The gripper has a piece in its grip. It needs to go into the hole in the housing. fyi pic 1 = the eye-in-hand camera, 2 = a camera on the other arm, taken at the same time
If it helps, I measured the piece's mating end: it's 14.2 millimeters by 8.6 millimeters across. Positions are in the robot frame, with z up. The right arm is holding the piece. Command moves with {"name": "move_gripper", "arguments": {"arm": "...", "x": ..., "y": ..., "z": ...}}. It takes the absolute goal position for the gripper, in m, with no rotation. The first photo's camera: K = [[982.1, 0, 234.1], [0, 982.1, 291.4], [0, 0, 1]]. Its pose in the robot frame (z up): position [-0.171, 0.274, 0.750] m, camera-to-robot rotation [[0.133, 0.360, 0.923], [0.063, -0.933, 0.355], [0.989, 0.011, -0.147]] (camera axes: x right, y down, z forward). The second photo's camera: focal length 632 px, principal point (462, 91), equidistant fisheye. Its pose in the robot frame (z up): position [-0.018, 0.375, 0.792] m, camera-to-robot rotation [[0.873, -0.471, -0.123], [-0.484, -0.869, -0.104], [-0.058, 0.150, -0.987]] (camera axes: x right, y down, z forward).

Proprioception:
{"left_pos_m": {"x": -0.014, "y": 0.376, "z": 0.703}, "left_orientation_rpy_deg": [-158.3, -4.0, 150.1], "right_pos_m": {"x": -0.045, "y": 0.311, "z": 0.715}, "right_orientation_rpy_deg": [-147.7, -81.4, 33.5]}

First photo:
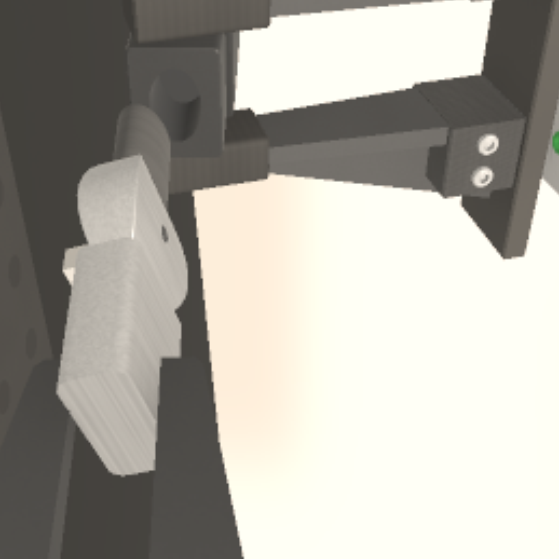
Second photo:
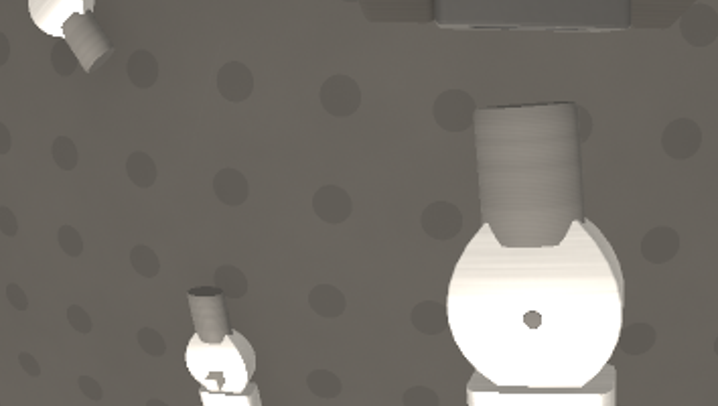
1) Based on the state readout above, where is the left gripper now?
{"x": -0.014, "y": 0.376, "z": 0.703}

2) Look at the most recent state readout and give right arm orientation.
[-147.7, -81.4, 33.5]
